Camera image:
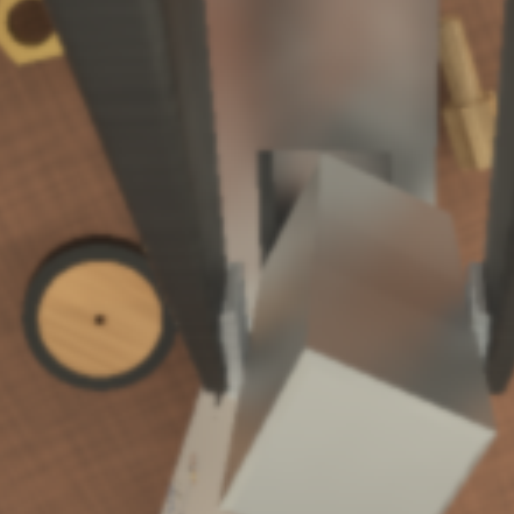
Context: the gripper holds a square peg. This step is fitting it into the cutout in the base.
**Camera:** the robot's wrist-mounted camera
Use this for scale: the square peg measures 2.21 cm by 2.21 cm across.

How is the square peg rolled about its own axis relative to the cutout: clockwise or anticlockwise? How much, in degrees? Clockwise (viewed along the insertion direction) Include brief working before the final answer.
Across its tip, its midline runs from [298, 213] to [410, 266]
Matched to the cutout, that would run from [291, 240] to [418, 240]
So it's rolled about 27° clockwise
=> 27 degrees clockwise

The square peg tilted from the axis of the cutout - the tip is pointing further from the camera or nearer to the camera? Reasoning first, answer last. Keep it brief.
If it were straight, the square peg would be seen about 19° from end-on
It's seen about 22° from end-on
Its tail end leans 22 - 19 = 3° further from the camera, so its tip points nearer to the camera
=> Nearer

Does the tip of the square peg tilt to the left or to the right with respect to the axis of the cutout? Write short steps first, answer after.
Tip at [355, 240]
50 mm back along its center line: [354, 399]
If it were straight, that would be at [344, 381]
The difference has a component of 12.1 px to the right
At about 8.54 px/mm, that's 12.1 / 8.54 = 1.4 mm
Its tail end leans asin(1.4 / 50) = 2° that way, so its tip points to the left
=> Left

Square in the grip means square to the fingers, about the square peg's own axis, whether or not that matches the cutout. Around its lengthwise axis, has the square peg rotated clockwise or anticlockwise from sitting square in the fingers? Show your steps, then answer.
Across its tip, its midline runs from [298, 213] to [410, 266]
Square in the fingers, that would run from [291, 240] to [418, 240]
So it's rolled about 27° clockwise
=> Clockwise

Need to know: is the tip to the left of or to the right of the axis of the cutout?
Right

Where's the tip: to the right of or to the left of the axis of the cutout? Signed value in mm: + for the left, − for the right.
-5.4
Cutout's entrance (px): [324, 215]
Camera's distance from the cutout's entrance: 19.2 cm
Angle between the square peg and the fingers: 69 degrees
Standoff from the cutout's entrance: 13.9 mm
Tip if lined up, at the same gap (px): [320, 242]
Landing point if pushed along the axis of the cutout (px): [356, 213]
